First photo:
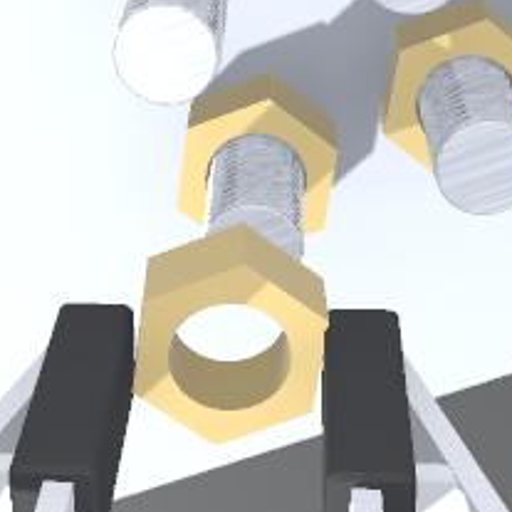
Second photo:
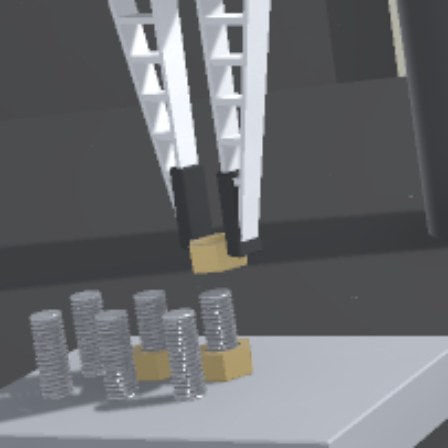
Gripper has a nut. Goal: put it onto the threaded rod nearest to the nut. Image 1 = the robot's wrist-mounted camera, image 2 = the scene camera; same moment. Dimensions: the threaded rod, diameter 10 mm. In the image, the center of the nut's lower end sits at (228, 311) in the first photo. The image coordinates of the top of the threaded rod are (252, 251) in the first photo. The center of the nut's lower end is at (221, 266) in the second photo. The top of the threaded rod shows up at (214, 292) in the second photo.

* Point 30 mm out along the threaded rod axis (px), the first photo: (243, 423)
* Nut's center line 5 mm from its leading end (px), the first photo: (229, 338)
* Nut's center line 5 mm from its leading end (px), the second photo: (218, 250)
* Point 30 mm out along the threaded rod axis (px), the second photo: (200, 196)
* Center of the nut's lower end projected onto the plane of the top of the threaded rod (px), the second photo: (224, 291)
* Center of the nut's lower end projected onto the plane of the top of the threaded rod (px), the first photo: (232, 271)
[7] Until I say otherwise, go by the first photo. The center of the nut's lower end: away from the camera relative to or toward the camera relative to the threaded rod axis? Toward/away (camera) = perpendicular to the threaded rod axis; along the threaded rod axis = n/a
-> Away
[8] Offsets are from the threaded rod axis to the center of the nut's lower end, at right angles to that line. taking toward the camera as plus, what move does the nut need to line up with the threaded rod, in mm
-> +2.4 mm
